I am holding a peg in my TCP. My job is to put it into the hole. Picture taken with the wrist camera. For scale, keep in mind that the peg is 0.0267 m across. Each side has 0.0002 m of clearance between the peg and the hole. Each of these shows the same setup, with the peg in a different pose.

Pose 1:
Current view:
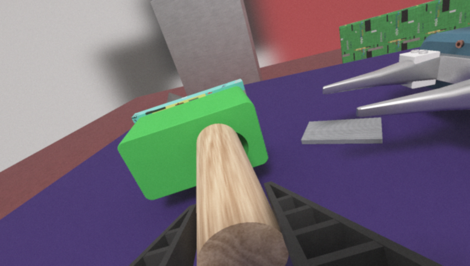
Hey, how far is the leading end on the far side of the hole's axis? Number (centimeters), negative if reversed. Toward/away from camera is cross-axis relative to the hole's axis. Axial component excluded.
-0.79
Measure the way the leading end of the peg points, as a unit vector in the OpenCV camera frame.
[-0.15, -0.35, 0.93]

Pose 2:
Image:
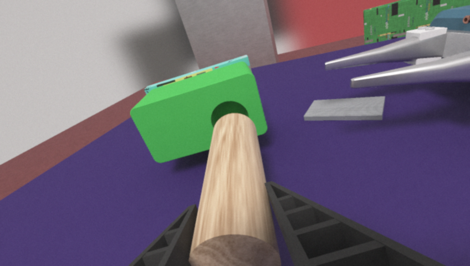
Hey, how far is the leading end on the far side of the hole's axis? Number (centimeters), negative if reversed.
-0.01
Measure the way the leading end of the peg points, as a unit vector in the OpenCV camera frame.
[0.01, -0.45, 0.89]
